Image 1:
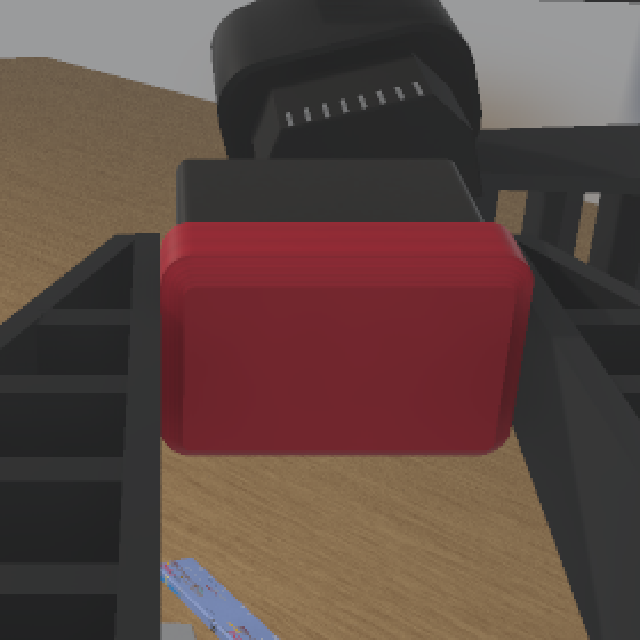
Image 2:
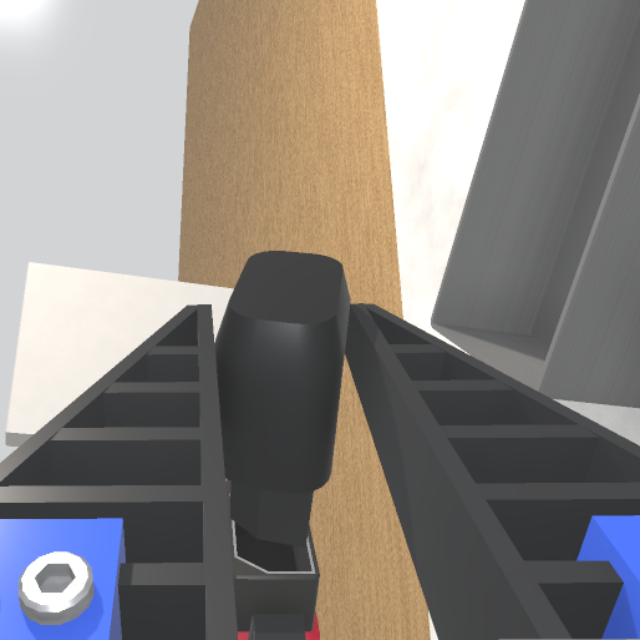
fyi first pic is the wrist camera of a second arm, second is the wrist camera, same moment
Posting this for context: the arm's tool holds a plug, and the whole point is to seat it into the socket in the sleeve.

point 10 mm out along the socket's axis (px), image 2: (271, 484)
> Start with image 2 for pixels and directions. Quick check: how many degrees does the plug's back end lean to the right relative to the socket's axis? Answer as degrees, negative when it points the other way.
-1
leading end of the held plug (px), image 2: (275, 493)
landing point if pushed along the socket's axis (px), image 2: (270, 553)
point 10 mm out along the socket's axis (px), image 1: (301, 190)
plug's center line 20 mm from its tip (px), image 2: (281, 400)
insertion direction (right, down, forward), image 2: [0.00, 0.89, 0.46]
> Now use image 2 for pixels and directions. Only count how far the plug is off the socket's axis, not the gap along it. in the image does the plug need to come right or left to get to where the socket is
left
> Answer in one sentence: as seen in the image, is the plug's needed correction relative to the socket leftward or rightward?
Its needed correction is leftward.
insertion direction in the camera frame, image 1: [0.00, 0.45, -0.89]
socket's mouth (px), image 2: (268, 523)
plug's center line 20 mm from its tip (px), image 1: (343, 97)
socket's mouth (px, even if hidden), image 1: (311, 234)
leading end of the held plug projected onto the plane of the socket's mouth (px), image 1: (389, 230)
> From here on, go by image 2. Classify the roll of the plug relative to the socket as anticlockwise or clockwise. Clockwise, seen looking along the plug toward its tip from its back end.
clockwise
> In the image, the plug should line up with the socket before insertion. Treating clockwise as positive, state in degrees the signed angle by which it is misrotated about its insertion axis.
+15°
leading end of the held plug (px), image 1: (367, 167)
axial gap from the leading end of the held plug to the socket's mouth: 14.7 mm
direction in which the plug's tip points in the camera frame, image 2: [0.01, 0.89, 0.45]
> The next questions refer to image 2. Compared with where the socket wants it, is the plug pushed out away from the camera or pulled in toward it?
Pulled in
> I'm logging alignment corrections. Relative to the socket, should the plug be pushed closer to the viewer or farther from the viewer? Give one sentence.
It should be pushed farther from the viewer.
